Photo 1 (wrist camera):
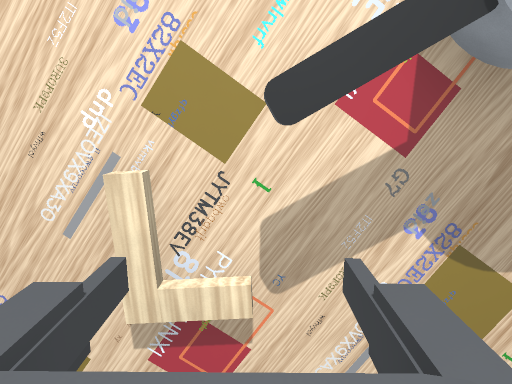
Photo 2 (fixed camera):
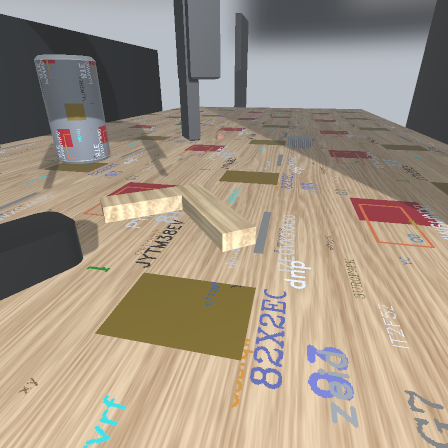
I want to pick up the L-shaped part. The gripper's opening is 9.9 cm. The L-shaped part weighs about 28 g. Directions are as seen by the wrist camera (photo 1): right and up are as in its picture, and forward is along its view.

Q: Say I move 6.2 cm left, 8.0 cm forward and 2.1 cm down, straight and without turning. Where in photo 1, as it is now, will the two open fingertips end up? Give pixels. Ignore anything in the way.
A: [86, 274] and [224, 274]

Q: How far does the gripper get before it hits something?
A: About 7.2 cm

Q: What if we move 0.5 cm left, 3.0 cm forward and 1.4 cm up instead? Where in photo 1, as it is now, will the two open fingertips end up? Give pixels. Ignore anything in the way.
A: [141, 234] and [319, 234]
